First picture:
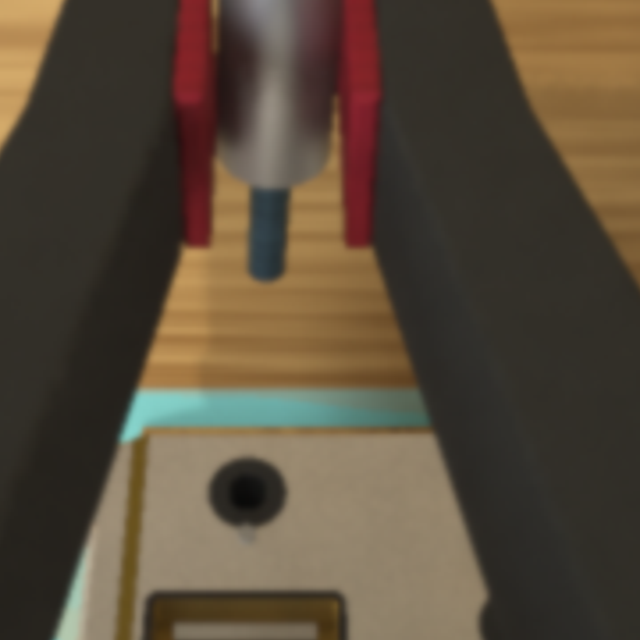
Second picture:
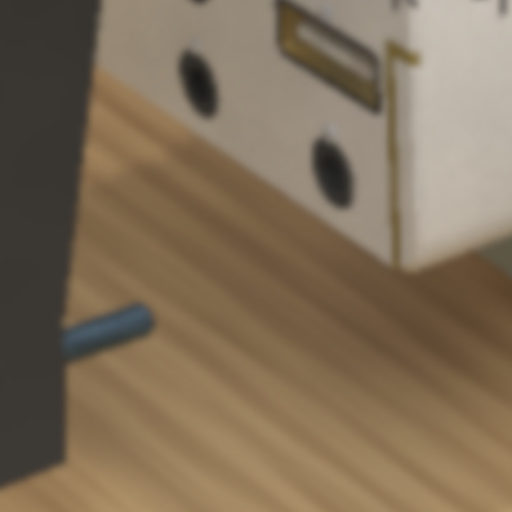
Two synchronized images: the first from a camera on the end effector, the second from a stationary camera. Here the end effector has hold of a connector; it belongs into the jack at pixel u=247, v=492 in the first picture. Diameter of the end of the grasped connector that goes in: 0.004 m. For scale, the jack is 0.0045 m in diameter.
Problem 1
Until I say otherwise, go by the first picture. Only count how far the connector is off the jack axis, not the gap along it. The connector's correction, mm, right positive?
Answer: -2 mm
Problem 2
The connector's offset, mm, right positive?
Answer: 2 mm
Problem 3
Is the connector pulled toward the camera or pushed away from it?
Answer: pushed
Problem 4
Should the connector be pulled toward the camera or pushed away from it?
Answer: pulled
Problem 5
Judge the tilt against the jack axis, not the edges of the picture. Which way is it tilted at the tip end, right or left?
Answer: left
